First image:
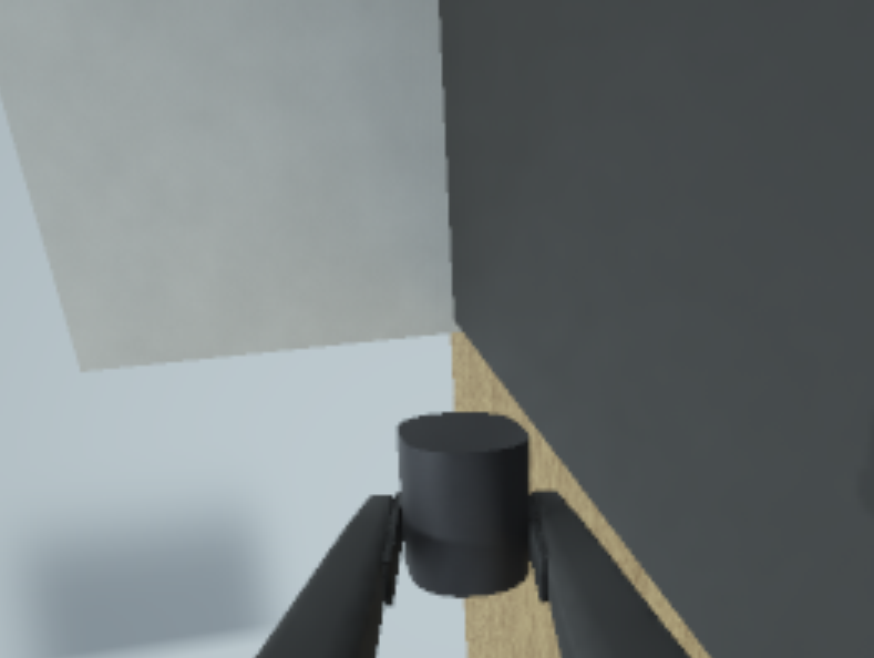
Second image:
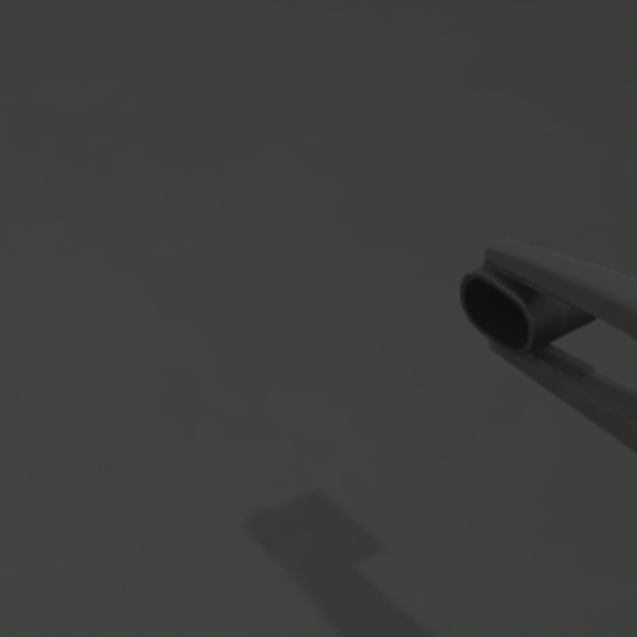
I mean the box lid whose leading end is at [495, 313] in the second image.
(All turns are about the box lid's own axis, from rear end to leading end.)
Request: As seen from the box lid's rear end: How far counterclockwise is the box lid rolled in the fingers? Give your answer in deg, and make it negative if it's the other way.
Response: 11

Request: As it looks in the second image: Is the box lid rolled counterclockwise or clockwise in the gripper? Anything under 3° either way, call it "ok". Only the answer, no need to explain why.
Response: Clockwise

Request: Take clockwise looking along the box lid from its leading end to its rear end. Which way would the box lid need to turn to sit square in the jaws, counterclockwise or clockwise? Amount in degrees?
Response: Counterclockwise, 11°

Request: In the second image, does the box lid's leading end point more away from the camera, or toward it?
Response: Toward
